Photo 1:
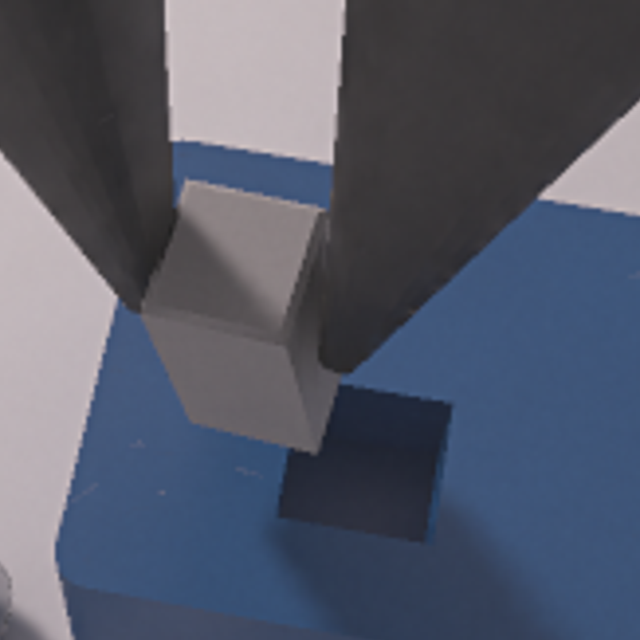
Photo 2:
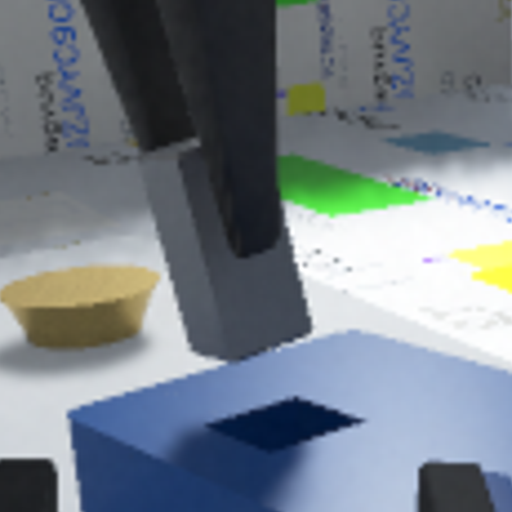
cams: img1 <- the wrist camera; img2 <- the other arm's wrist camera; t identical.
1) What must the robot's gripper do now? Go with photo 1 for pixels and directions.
Tilt the gripped workpiece's tail end 8° right and 6° to the far side, pivoting on its bottom. Turn it 7° counterclockwise, as seen from its tail end. Shift the gripped workpiece 12.6 mm right and 4.1 mm to the near side. Then guide it straight in.
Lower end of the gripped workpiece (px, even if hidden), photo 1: (273, 380)
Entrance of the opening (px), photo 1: (366, 459)
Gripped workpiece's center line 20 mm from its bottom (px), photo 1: (252, 314)
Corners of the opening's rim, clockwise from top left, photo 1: (302, 376), (453, 403), (433, 545), (275, 516)
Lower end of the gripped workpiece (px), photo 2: (252, 346)
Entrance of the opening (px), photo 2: (283, 423)
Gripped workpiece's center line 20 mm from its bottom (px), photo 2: (222, 230)
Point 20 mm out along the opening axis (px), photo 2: (274, 304)
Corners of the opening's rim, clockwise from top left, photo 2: (201, 425), (296, 396), (367, 421), (270, 453)
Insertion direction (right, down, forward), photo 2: [0.09, 0.91, 0.41]
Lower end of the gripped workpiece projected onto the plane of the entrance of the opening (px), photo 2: (257, 401)
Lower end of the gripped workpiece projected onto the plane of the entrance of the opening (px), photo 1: (270, 415)
